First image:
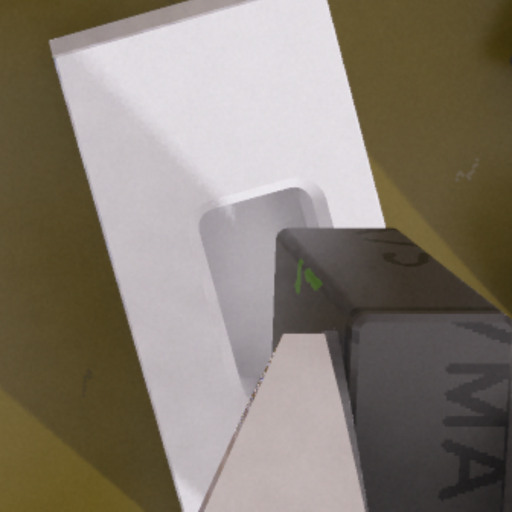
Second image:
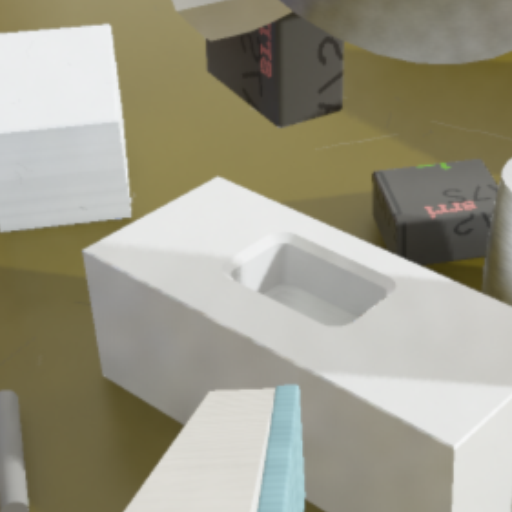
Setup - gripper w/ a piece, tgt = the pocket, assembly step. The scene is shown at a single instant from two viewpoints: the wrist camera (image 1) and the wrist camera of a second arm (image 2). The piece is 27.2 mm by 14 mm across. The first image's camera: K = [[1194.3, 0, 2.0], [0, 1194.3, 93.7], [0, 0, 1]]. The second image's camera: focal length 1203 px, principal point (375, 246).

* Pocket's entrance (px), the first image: (279, 299)
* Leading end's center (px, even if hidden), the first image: (333, 345)
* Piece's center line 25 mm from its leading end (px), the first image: (409, 442)
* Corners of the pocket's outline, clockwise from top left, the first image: (195, 216), (310, 184), (362, 380), (249, 410)
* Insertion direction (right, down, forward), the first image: [0.02, -0.11, 0.99]
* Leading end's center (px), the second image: (273, 90)
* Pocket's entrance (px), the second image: (307, 276)
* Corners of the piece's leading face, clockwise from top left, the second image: (208, 71), (267, 56), (341, 110), (279, 128)
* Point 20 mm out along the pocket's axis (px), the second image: (304, 189)
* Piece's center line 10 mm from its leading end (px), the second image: (272, 40)
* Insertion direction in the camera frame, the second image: [0.00, 0.84, 0.55]
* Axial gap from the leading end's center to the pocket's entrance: 3.89 cm
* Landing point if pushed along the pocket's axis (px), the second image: (282, 266)
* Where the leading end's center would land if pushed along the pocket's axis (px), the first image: (265, 258)
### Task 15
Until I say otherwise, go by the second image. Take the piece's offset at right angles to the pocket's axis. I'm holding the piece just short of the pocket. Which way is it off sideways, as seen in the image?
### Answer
Left.
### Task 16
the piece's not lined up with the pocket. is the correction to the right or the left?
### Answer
to the right
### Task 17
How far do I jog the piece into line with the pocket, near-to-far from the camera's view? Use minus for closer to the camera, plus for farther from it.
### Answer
-4.1 mm
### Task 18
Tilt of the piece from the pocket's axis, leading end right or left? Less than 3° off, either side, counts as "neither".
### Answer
neither
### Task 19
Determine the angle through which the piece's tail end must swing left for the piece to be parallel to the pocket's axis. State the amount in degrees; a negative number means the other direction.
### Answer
2
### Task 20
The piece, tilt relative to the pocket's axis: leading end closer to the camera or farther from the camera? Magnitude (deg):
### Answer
Farther, 1°
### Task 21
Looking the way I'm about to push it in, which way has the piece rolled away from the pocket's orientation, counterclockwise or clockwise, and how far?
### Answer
Clockwise, 16°.
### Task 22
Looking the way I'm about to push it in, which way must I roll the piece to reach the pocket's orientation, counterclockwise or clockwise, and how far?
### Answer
Counterclockwise, 16°.
